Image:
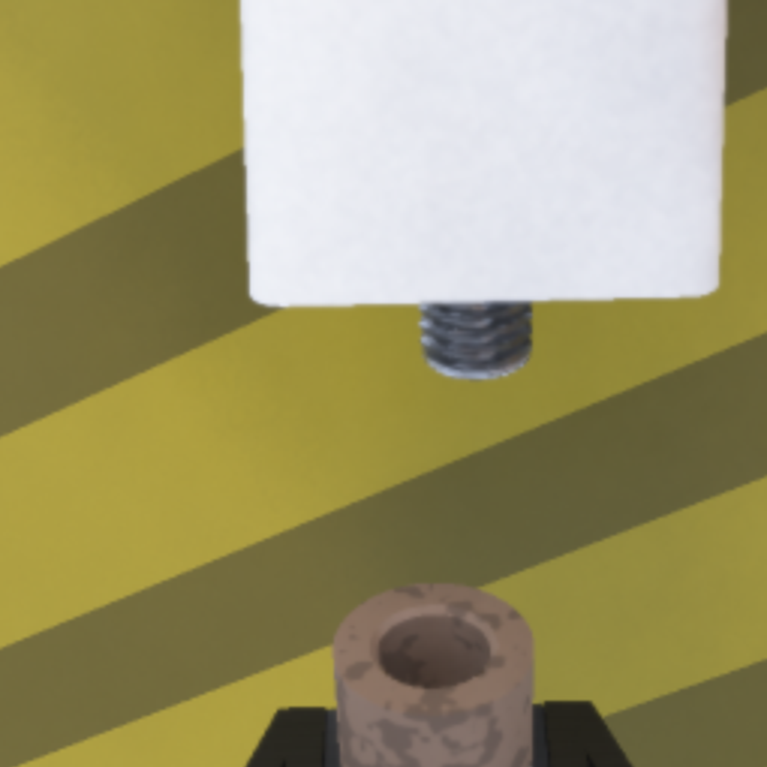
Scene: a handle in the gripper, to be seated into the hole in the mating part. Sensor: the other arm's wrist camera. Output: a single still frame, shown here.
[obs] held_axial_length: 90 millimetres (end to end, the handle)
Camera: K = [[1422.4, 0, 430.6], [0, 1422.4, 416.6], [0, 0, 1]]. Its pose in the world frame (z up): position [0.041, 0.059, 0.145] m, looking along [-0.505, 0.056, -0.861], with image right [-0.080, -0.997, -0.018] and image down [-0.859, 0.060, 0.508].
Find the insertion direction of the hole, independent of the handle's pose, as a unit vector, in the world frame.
[-1.00, 0.06, -0.01]
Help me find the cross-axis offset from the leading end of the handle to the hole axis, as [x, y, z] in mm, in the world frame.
[0.2, 3.6, -2.3]
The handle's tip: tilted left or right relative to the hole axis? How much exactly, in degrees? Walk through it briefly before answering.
Tip at (476, 354)
20 mm back along its center line: (475, 76)
If it were straight, that would be at (475, 76)
The difference has a component of 0.0 px right
At about 15.83 px/mm, that's 0.0 / 15.83 = 0.0 mm
Its tail end leans asin(0.0 / 20) = 0° that way
Final answer: 0°
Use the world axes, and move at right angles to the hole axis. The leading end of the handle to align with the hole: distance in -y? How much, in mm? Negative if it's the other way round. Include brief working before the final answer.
Move right ≈ -3.6 mm, along [-0.06, -1.00, -0.01]
Move away from the camera ≈ 2.3 mm, along [0.01, 0.01, -1.00]
y: -3.6 × -1.0 + 2.3 × 0.01 = 3.6 mm
Final answer: -3.6
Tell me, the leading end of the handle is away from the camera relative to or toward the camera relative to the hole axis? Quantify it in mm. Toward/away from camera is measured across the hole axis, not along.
Toward, 2.3 mm
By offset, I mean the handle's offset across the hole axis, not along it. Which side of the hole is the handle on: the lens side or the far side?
the lens side
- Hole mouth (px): (433, 645)
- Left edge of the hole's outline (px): (376, 645)
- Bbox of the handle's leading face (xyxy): [422, 329, 530, 381]
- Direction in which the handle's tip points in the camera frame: [0.02, 0.86, 0.52]
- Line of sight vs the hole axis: 50°
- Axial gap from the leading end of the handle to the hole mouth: 28.3 mm
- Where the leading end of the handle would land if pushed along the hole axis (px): (477, 663)
